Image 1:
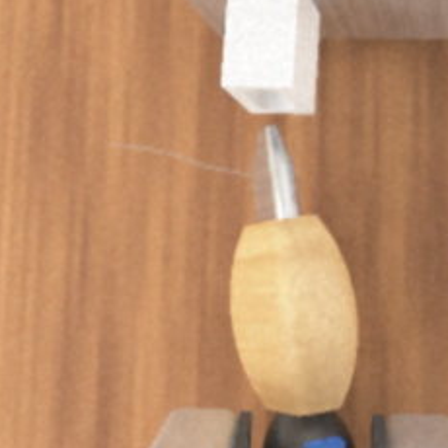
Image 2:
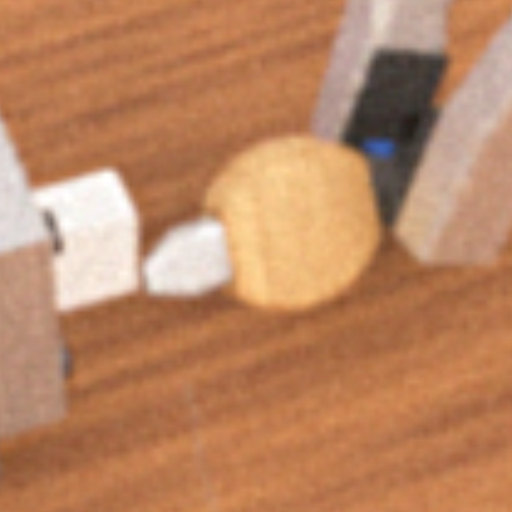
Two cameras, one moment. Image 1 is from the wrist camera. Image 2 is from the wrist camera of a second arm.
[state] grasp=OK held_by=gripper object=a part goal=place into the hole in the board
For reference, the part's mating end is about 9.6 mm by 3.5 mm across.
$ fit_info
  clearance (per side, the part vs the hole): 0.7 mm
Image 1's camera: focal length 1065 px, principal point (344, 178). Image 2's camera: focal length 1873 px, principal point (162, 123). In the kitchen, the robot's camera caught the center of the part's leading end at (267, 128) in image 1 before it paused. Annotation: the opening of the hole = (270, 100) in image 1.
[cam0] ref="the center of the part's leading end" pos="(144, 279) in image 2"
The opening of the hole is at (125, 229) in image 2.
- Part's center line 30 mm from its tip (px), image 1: (297, 365)
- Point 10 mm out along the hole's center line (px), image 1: (265, 183)
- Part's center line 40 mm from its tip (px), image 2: (388, 186)
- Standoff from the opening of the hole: 1.7 mm
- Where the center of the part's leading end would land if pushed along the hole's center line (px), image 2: (132, 282)
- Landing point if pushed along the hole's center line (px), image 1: (268, 114)
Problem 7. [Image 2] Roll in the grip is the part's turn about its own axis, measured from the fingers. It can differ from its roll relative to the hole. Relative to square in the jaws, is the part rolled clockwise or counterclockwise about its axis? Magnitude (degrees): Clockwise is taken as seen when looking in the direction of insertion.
Clockwise, 22.3°
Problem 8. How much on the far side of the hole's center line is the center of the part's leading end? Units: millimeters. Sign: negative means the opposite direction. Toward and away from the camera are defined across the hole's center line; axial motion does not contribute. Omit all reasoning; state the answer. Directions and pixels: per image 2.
5.1
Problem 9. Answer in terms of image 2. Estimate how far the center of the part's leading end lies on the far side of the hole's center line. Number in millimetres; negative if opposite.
5.1
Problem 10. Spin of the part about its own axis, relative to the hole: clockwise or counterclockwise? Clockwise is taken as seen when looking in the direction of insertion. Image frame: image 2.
Clockwise
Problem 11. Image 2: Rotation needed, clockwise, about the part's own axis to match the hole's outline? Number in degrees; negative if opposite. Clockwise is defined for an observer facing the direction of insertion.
-32.0
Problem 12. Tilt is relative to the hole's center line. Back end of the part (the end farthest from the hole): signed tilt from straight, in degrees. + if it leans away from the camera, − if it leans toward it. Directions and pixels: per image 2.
10.4°
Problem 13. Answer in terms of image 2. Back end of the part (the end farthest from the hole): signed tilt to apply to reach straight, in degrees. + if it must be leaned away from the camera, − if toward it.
-10.4°
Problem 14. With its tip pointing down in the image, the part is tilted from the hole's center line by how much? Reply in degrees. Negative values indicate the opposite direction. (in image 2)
3.9
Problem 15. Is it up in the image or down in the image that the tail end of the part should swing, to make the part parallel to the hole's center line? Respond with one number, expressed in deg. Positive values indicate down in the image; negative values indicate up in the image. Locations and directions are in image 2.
3.9
